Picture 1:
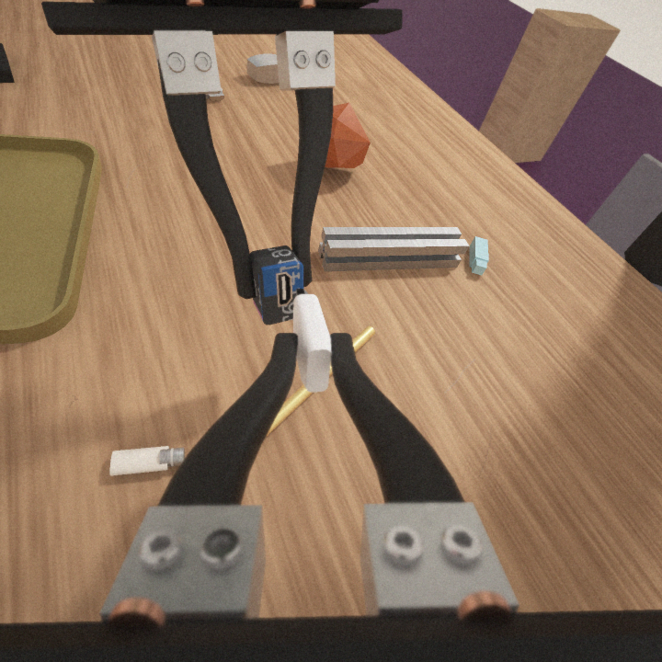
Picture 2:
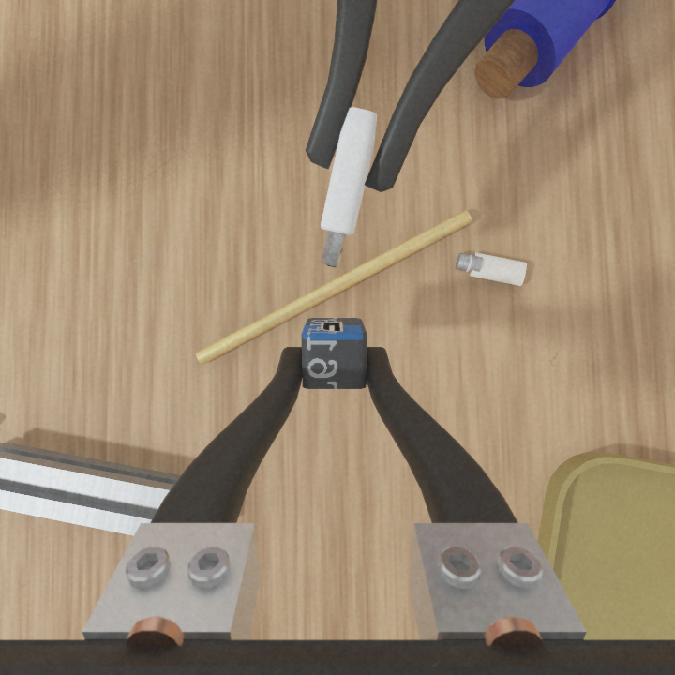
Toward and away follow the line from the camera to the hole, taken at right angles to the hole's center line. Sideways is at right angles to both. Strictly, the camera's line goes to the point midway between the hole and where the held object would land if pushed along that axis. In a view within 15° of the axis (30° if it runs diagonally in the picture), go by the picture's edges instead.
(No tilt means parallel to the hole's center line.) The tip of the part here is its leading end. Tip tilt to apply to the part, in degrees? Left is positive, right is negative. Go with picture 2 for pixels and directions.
-13°

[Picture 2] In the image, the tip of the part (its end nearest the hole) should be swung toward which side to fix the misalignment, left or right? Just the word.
right

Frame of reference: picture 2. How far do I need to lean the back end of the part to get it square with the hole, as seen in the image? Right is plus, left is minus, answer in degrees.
-13°

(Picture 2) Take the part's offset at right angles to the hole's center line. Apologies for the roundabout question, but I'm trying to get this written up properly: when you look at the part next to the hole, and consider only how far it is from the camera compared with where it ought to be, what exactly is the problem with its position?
It's too close to the camera

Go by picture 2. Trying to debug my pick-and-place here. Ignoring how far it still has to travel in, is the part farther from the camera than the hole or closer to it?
Closer

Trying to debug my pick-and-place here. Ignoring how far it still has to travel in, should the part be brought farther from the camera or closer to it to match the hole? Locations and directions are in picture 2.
Farther

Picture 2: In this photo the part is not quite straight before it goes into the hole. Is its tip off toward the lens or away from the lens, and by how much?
Away from the lens, 3°
